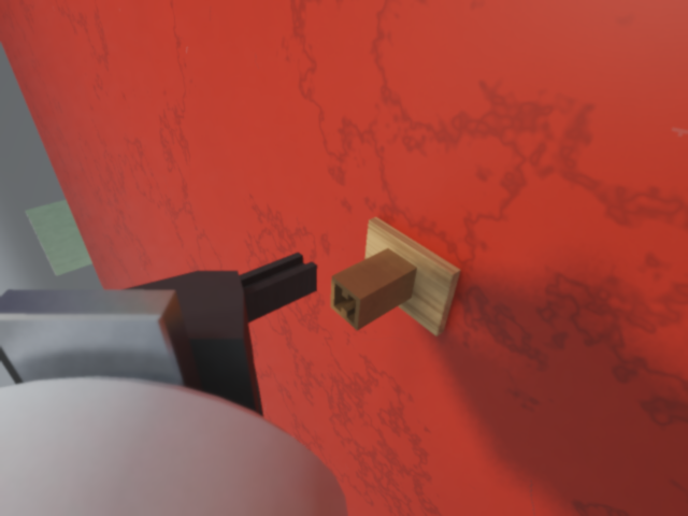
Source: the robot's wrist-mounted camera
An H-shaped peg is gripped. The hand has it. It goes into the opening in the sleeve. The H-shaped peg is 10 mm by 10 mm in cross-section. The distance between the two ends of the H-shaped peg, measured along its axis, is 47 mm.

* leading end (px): x=307, y=271
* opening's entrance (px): x=344, y=303
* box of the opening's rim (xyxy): [333, 284, 356, 322]
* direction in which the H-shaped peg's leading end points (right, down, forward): [0.75, -0.33, 0.57]
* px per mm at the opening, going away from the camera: 1.4
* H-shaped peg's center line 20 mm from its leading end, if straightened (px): x=253, y=296
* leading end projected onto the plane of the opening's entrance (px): x=334, y=258
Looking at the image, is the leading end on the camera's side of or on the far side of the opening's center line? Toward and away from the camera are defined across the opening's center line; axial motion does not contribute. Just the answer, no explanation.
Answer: camera's side
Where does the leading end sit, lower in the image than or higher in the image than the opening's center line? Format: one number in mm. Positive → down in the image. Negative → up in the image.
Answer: -15.4
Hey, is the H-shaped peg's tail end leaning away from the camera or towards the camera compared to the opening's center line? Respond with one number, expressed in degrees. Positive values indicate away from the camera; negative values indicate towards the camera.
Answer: -3.1
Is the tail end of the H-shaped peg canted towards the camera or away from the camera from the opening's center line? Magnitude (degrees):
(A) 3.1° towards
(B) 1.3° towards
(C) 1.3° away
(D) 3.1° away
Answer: A
